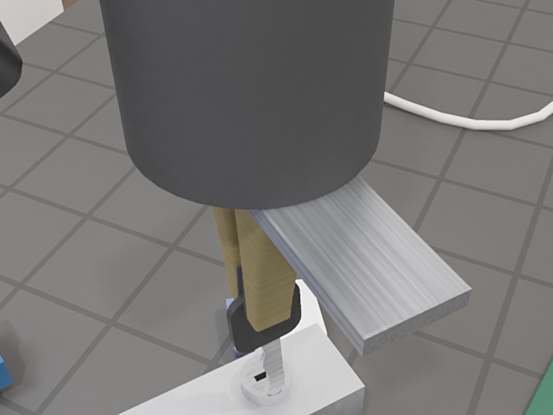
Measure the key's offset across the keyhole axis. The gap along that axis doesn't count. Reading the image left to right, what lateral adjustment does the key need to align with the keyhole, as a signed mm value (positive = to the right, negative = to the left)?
-3 mm
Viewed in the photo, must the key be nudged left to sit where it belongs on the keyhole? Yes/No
Yes
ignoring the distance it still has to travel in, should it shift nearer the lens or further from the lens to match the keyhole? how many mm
further from the lens, 7 mm
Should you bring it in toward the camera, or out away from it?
Out away from it
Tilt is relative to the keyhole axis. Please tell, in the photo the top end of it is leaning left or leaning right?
left
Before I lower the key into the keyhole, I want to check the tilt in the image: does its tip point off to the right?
Yes
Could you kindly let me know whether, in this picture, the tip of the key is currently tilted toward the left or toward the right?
The tip is tilted toward the right.
